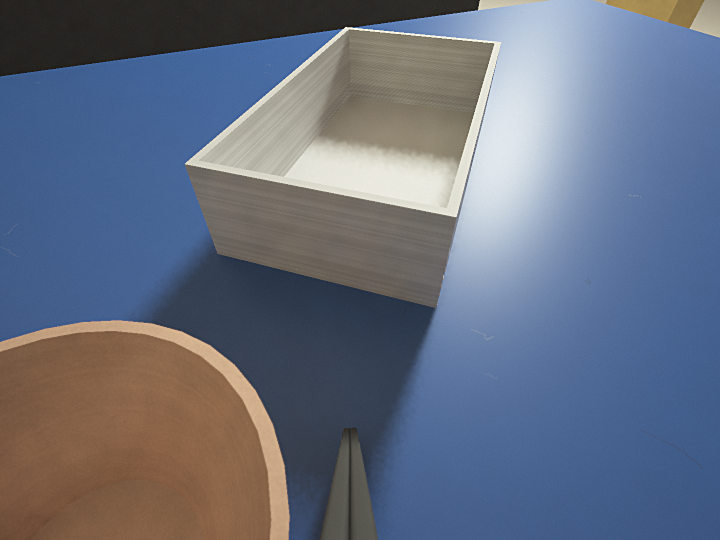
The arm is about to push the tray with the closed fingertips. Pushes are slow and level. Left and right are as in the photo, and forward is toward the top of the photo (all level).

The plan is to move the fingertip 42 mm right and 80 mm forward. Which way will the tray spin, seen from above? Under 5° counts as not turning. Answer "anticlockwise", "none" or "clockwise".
anticlockwise

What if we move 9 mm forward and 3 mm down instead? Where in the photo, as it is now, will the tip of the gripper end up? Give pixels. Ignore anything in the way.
[350, 410]

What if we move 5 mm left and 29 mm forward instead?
[339, 356]

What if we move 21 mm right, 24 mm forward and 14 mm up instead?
[411, 347]

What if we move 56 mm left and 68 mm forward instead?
[229, 280]

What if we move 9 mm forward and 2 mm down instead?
[350, 407]

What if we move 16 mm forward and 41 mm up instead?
[348, 318]
